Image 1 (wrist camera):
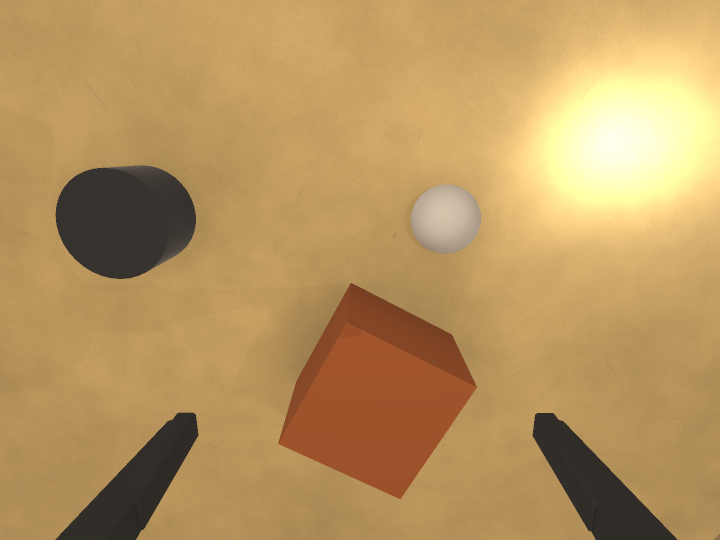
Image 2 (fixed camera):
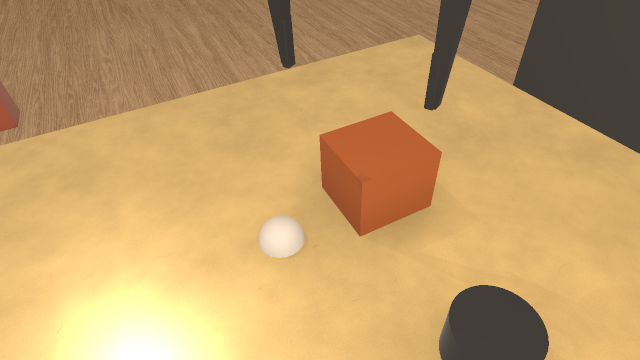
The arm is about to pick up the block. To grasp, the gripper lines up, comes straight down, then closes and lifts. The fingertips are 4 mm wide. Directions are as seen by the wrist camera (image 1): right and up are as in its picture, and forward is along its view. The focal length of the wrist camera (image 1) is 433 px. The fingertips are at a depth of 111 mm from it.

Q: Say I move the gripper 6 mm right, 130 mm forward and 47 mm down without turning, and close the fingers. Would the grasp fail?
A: Yes
